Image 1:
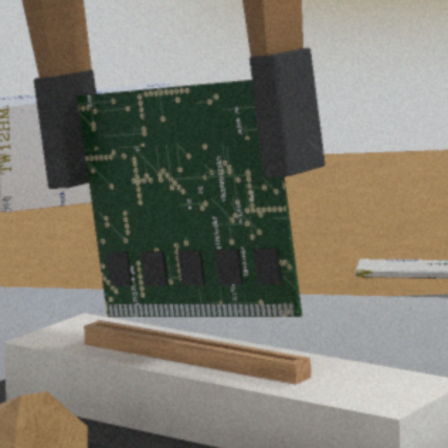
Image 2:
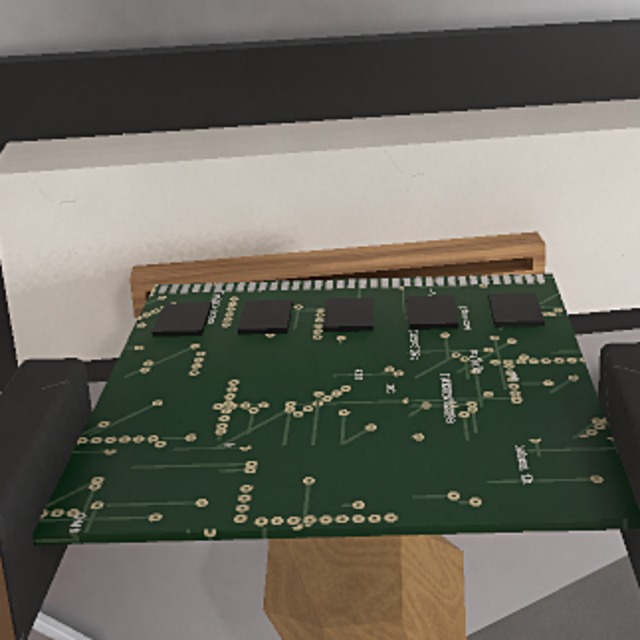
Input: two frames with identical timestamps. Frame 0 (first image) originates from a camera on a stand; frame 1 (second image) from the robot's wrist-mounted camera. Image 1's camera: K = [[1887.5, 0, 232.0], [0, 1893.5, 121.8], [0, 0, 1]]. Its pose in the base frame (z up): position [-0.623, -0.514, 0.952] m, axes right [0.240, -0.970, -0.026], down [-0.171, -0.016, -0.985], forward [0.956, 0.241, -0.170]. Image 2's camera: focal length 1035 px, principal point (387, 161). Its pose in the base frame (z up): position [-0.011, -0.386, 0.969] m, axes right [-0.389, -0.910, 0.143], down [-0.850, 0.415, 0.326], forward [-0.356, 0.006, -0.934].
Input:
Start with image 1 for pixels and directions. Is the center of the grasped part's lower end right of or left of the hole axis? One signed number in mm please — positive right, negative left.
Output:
2.6
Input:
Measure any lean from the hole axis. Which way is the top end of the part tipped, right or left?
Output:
It's tipped left.
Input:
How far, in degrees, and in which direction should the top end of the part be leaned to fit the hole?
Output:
6° to the right
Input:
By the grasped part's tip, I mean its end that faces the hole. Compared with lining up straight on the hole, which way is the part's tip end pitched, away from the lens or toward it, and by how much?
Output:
Toward the lens, 6°
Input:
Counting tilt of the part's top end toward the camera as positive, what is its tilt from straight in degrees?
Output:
-6°
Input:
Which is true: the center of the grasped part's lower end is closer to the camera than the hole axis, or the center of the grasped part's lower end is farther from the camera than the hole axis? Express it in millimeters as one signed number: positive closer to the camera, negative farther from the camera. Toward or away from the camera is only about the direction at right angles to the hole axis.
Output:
-1.5
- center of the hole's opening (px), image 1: (193, 341)
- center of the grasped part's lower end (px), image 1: (201, 316)
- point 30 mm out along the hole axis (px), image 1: (190, 243)
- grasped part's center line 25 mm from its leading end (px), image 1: (190, 234)
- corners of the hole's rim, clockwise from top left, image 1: (96, 325), (101, 323), (297, 358), (292, 360)
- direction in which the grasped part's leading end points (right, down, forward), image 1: [0.13, 0.99, 0.07]
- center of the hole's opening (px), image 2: (343, 280)
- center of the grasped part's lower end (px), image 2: (353, 282)
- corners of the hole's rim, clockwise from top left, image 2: (147, 291), (531, 257), (530, 270), (148, 304)
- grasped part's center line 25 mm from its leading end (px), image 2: (349, 349)
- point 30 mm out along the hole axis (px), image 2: (363, 360)
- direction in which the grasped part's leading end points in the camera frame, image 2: [0.00, -0.32, 0.95]
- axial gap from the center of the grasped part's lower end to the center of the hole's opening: 7.0 mm
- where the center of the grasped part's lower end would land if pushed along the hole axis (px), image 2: (349, 266)
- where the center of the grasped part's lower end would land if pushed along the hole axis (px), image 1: (201, 339)
